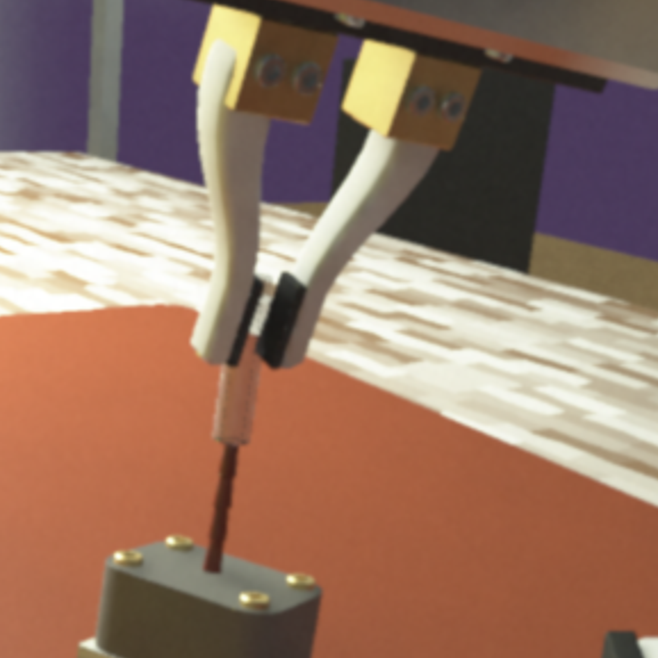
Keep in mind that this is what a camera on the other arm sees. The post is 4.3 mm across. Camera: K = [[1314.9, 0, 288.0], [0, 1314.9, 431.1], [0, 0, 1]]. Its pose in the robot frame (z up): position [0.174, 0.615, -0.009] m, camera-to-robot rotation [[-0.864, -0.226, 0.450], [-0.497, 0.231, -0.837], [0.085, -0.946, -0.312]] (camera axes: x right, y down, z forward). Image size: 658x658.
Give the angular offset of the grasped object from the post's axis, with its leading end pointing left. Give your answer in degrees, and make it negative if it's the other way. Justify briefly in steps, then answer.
Leading end at [231, 441]
10 mm back along its center line: [237, 394]
If it were straight, that would be at [238, 394]
The difference has a component of 0.6 px left
At about 4.77 px/mm, that's 0.6 / 4.77 = 0.1 mm
Its rear end leans asin(0.1 / 10) = 1° that way, so its leading end points right
Answer: -1

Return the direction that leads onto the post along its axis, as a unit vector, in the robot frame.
[0.00, 0.15, -0.99]

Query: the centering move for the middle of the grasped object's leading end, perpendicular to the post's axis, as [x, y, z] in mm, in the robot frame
[2.1, -3.9, -0.6]

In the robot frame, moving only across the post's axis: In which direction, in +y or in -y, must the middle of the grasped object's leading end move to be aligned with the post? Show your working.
Move right ≈ 0.2 mm, along [-0.87, -0.49, -0.07]
Move away from the camera ≈ 4.5 mm, along [0.50, -0.86, -0.13]
y: 0.2 × -0.49 + 4.5 × -0.86 = -4.0 mm
Answer: -y

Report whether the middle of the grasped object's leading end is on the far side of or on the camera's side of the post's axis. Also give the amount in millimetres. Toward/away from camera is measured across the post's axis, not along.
Can't tell exactly from this view: probably between 9.0 mm to the camera's side and 2.0 mm to the far side. A closer look or another angle would help.

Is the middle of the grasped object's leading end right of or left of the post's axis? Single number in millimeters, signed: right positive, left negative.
-0.2

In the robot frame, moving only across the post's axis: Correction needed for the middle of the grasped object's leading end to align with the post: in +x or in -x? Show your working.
Move right ≈ 0.2 mm, along [-0.87, -0.49, -0.07]
Move away from the camera ≈ 4.5 mm, along [0.50, -0.86, -0.13]
x: 0.2 × -0.87 + 4.5 × 0.5 = 2.1 mm
Answer: +x

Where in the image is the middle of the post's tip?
[231, 443]

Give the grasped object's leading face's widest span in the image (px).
37

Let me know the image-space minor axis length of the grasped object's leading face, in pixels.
8

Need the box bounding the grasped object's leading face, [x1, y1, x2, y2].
[212, 436, 249, 445]

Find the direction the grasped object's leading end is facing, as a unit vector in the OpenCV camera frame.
[-0.14, 0.97, 0.19]

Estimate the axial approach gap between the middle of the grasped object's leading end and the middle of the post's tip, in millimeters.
1.5

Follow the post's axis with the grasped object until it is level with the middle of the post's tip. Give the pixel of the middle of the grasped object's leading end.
[230, 447]
